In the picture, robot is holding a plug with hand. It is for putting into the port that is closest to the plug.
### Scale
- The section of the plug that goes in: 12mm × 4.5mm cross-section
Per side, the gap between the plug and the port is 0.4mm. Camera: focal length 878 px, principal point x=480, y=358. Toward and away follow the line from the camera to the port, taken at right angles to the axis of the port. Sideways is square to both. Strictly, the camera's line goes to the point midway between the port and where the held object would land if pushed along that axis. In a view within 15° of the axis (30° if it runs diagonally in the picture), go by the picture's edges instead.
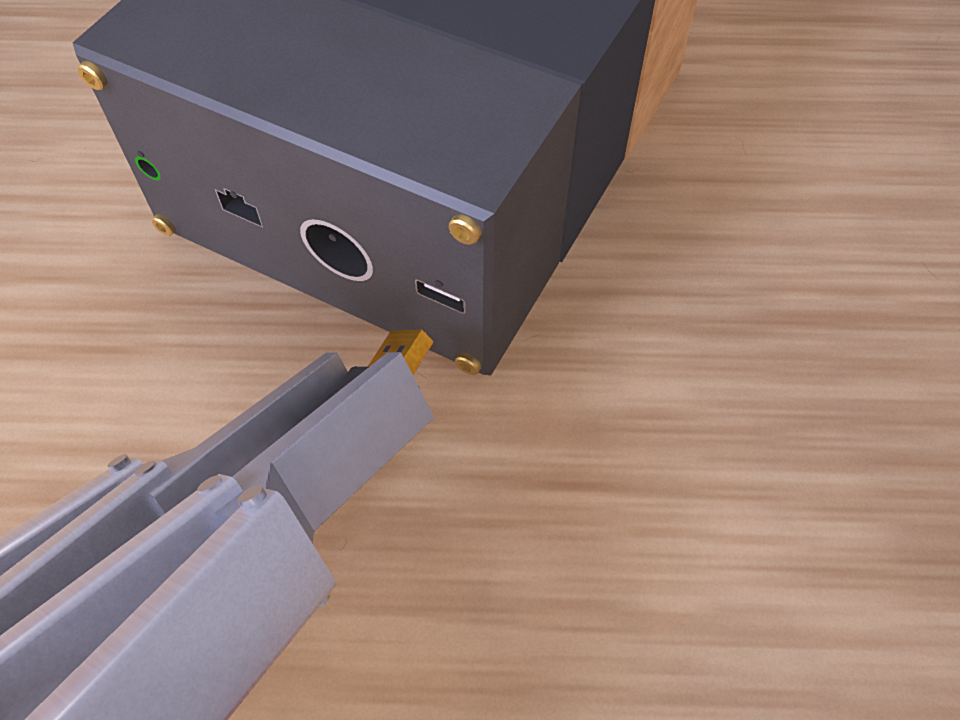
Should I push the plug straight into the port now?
Not yet. Tilt the plug's tail end 3° to the near side, pivoting on its tip. Turn it 39° clockwise, as seen from its tail end. Shift the plug 0.9 mm to the far side. Then slide it straight in.
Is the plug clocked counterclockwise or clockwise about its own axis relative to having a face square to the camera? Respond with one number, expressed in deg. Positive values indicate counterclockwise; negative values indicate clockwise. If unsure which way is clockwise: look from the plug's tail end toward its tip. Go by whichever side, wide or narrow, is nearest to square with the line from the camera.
-31
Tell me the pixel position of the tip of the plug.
x=412, y=335
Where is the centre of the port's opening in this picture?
x=440, y=296
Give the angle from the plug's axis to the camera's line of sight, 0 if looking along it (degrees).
67
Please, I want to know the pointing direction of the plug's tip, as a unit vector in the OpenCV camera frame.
[0.46, -0.79, 0.41]
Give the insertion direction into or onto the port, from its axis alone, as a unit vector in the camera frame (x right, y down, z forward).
[0.47, -0.76, 0.46]
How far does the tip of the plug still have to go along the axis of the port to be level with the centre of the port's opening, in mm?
13.2 mm
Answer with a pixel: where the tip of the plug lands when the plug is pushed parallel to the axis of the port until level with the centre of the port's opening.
x=440, y=294
